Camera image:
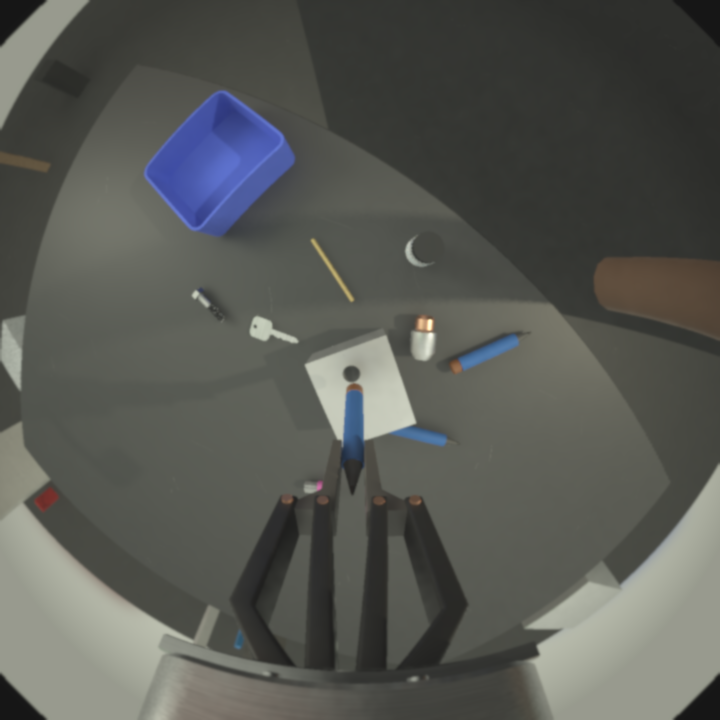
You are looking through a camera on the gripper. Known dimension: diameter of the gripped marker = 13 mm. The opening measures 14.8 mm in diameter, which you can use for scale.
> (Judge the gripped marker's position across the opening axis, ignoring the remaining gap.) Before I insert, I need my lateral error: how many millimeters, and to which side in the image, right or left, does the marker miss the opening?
4 mm, right
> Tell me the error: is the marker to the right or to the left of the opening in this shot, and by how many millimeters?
To the right, 4 millimeters
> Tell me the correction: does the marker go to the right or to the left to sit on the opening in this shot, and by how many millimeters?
To the left, 4 millimeters
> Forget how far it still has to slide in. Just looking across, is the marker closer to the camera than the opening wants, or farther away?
farther away
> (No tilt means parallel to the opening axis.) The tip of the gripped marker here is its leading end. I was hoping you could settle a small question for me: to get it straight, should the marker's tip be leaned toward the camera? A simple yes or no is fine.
No
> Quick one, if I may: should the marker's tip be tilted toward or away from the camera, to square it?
Away
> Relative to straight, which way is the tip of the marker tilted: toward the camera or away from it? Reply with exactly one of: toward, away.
toward
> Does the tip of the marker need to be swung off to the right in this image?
Yes.
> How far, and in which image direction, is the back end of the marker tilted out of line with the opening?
2.3° to the right
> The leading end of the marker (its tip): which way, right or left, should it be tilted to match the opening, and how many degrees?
Right, 2.3°
